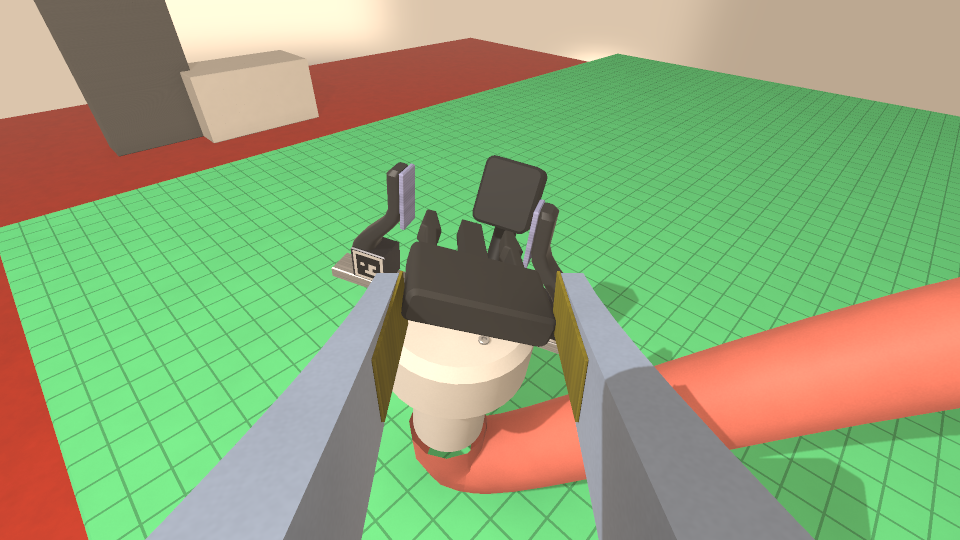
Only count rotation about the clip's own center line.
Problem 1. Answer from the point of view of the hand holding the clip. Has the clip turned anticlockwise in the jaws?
no

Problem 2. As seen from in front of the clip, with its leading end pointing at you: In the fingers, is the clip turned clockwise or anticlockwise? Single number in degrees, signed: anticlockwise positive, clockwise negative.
19

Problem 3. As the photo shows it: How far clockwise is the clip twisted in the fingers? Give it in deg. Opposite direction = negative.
19

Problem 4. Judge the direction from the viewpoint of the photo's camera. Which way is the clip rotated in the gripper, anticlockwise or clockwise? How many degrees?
19° clockwise
